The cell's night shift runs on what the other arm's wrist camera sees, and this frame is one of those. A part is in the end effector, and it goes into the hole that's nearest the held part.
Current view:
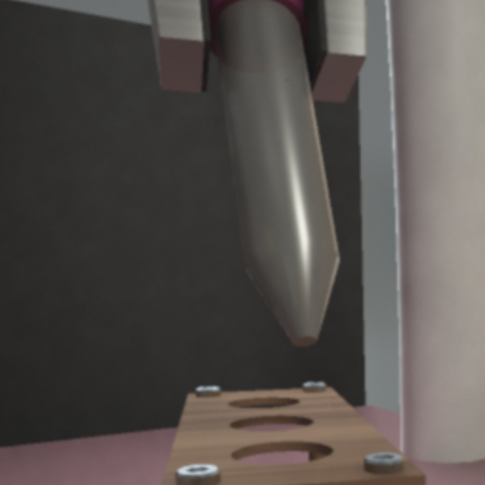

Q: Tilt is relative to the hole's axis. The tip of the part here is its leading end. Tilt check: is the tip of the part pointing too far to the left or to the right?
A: right
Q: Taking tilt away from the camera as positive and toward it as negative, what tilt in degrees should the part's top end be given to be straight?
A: -28°
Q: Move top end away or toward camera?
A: toward
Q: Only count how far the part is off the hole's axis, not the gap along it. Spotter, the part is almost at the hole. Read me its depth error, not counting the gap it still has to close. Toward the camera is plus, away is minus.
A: -3 mm
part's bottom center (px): (304, 341)
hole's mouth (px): (282, 452)
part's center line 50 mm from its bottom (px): (268, 107)
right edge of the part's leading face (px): (316, 340)
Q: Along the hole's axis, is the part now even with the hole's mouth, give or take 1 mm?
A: no
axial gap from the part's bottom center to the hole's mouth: 20 mm
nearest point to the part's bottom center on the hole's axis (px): (277, 343)
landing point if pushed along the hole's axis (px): (309, 447)
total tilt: 29 degrees
